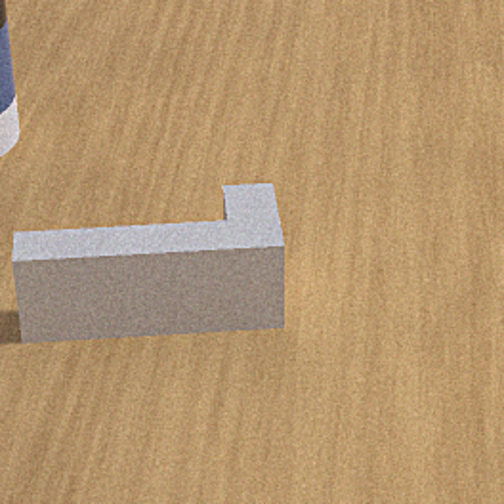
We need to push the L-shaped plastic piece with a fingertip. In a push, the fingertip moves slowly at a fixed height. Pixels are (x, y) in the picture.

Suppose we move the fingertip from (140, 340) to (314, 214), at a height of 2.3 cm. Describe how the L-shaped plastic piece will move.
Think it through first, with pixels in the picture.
In the picture, it goes mostly right.
The center of mass is at (171, 272). Projected to the push's height, it's at (169, 244).
The push's line passes below the center of mass.
Pushing right, below the center of mass, turns it counterclockwise.
Answer: It slides, and turns counterclockwise by about 25° (seen from above).
